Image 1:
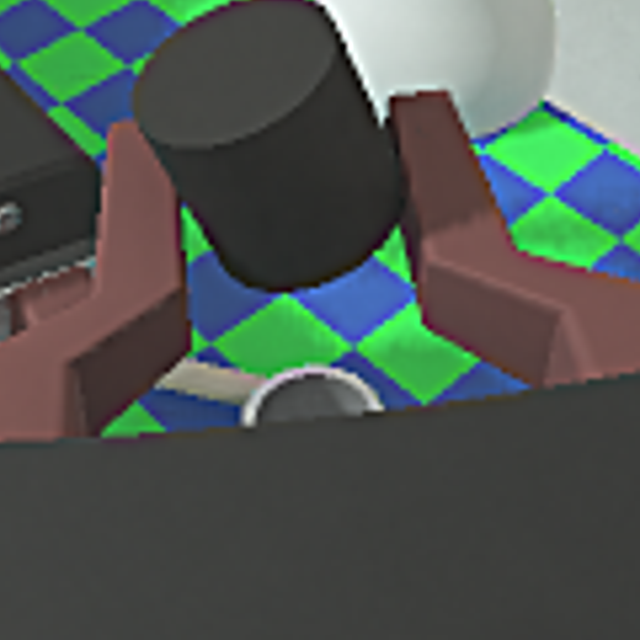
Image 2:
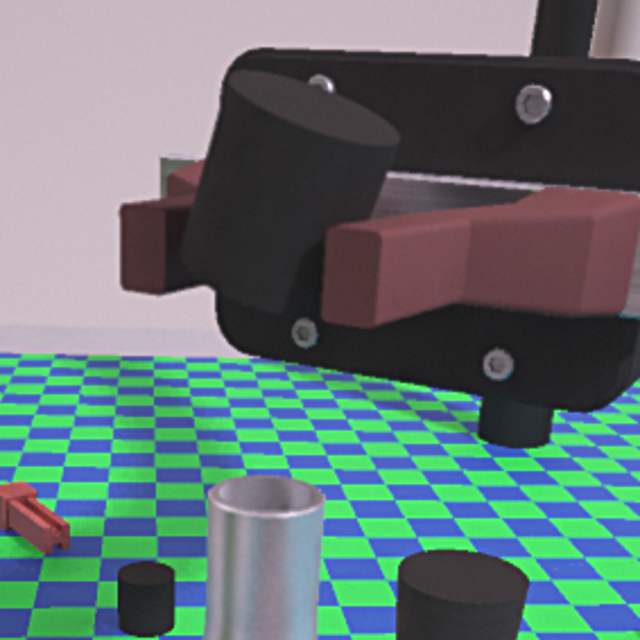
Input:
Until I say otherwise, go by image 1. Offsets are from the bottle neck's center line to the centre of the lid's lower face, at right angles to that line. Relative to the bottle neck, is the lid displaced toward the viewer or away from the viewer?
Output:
Away from the viewer
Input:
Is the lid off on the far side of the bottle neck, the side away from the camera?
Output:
Yes
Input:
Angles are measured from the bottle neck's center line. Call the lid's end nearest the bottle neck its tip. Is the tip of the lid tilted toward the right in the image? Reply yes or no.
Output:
yes
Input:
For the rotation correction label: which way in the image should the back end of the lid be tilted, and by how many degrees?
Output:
Right, 20°
